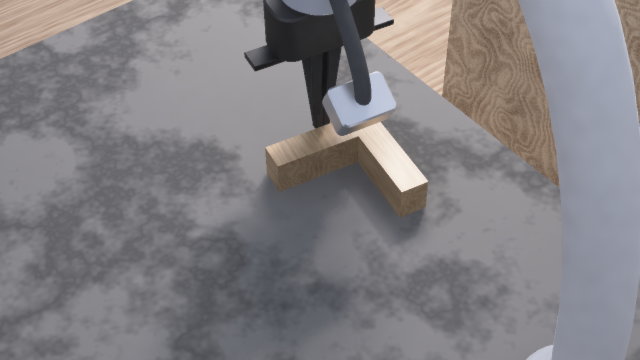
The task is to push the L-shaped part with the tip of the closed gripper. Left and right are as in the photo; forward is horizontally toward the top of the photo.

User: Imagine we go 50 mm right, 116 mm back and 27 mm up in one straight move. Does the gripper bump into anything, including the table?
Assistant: Yes.
